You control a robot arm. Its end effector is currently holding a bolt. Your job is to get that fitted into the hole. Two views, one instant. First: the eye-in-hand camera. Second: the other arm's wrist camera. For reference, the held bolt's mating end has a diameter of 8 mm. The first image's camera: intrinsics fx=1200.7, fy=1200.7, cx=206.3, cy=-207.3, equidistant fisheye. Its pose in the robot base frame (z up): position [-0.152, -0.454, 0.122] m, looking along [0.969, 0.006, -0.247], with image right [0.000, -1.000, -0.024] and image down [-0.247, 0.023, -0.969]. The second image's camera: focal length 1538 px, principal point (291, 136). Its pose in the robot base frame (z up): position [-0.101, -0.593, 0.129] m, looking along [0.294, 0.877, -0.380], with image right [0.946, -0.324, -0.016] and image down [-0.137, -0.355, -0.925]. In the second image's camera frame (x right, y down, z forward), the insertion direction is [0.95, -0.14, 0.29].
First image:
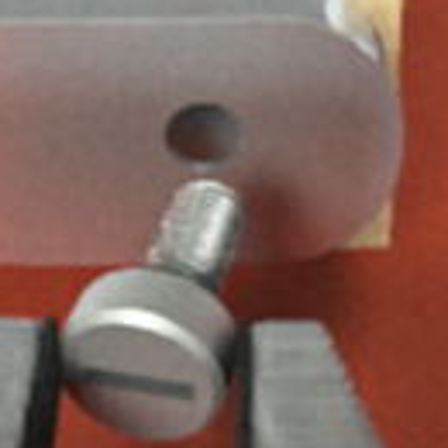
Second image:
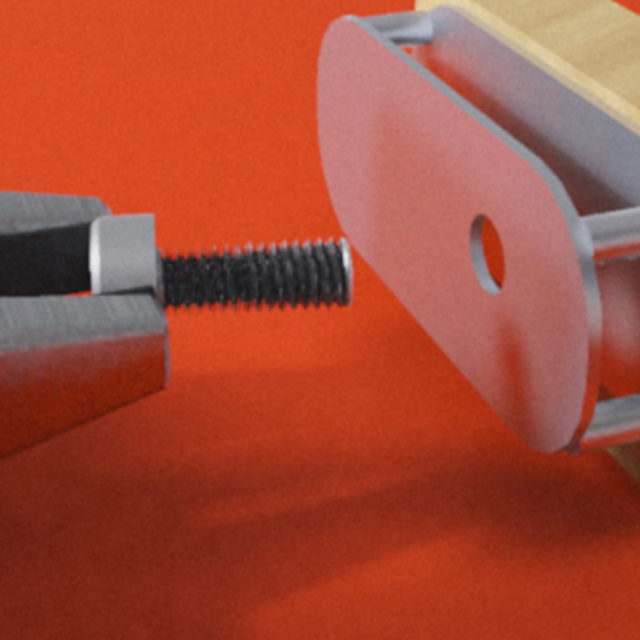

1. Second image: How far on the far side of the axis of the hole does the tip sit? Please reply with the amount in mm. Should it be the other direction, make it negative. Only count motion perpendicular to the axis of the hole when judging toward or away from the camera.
-1.1
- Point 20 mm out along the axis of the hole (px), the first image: (203, 235)
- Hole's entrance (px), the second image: (486, 254)
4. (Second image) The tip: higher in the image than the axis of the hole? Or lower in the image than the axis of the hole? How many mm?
Higher, 0.6 mm
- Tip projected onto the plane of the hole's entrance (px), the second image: (489, 248)
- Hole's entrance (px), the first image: (204, 137)
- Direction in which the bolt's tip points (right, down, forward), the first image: [0.23, -0.24, 0.94]
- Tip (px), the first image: (209, 211)
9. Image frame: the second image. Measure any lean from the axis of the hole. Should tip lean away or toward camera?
away
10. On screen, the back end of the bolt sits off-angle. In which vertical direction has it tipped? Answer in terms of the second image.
Up
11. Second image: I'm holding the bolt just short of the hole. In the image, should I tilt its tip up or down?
Up
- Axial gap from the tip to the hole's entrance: 17.1 mm
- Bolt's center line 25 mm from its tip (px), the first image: (144, 364)
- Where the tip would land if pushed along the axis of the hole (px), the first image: (209, 129)
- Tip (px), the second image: (348, 272)
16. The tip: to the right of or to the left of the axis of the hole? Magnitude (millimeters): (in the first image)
Right, 0.6 mm
